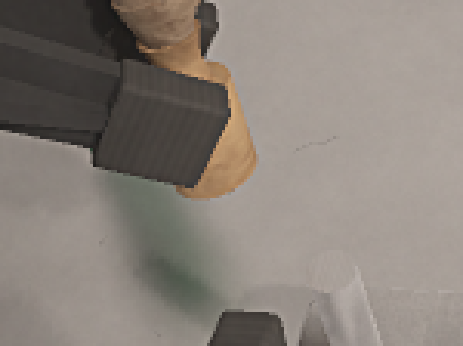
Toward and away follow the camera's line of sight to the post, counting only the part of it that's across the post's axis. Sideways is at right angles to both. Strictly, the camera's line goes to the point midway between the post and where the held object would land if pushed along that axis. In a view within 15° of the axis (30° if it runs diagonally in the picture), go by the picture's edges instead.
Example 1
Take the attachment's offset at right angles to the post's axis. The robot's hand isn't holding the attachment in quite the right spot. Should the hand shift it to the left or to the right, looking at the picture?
It should shift it to the right.
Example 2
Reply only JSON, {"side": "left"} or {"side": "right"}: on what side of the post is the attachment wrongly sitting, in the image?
{"side": "left"}
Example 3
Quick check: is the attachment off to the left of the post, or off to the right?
It's off to the left.
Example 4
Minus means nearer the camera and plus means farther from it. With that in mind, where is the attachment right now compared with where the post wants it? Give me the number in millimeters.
+32.4 mm
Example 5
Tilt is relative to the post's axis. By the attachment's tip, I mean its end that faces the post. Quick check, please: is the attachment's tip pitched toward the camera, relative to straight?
Yes
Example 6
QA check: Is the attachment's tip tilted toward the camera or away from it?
The tip is tilted 8° toward the camera.
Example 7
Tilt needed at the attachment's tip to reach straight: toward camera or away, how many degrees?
Away, 8°
